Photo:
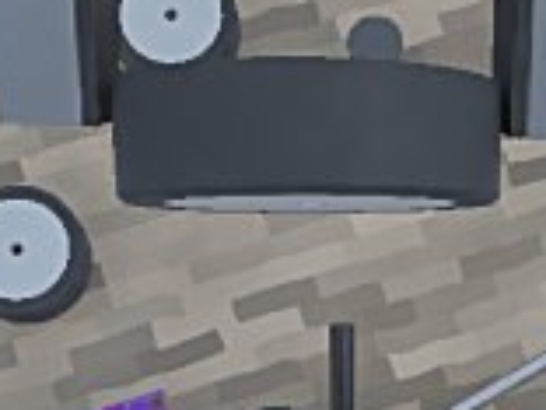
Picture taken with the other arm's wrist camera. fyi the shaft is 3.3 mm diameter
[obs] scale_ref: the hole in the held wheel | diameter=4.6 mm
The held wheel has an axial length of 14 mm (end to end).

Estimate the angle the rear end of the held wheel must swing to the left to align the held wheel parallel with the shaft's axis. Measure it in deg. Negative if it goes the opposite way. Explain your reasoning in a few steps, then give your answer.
Leading end at (311, 204)
10 mm back along its center line: (308, 119)
If it were straight, that would be at (310, 119)
The difference has a component of 1.9 px to the left
At about 8.21 px/mm, that's 1.9 / 8.21 = 0.2 mm
Its rear end leans asin(0.2 / 10) = 1° that way, so its leading end points to the right
=> -1
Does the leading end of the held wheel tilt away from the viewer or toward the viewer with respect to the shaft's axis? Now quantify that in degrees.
Toward, 9°
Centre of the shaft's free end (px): (342, 324)
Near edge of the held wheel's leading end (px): (308, 192)
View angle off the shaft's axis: 79°
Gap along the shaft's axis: 15.5 mm
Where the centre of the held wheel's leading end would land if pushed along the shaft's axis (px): (312, 328)
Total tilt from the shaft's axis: 9°
